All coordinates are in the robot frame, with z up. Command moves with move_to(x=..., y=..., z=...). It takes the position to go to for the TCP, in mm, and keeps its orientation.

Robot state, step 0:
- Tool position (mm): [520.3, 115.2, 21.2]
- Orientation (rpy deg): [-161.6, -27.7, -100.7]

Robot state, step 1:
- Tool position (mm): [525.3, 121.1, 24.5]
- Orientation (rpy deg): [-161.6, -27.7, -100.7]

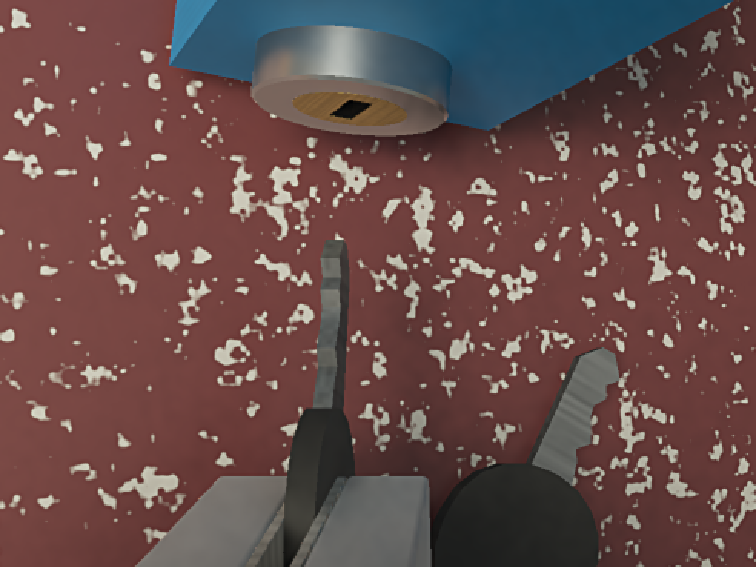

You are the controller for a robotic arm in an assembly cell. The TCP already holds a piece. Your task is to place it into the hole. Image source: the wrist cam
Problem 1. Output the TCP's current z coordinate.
24.5

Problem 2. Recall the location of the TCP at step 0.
[520.3, 115.2, 21.2]

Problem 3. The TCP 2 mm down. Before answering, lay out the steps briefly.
Now at [525.3, 121.1, 24.5]
Move by [0.0, 0.0, -2.0]
x: 525.3 + 0.0 = 525.3
y: 121.1 + 0.0 = 121.1
z: 24.5 - 2.0 = 22.5
Answer: move_to(x=525.3, y=121.1, z=22.5)
